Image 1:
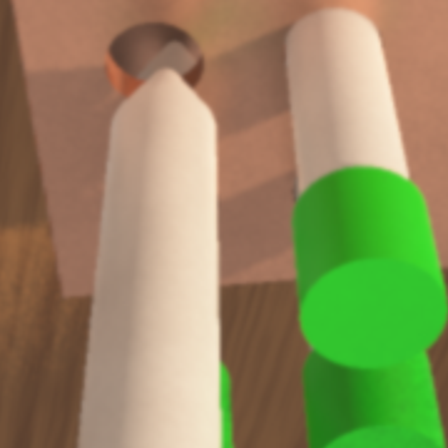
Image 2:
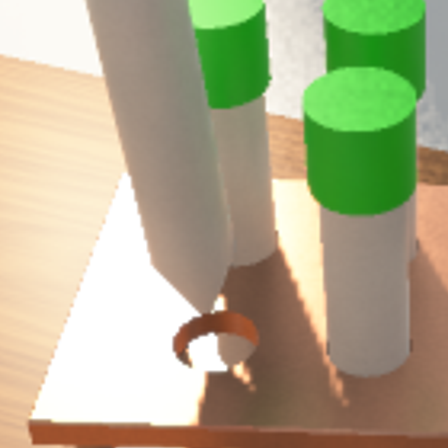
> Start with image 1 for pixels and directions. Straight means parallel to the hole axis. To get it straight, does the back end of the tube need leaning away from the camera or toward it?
Away from the camera
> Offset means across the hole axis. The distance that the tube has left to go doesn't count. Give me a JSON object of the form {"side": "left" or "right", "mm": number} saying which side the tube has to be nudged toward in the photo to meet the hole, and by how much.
{"side": "left", "mm": 1.3}
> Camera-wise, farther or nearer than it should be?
Nearer
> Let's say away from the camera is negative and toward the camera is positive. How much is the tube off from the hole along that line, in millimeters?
+1.3 mm
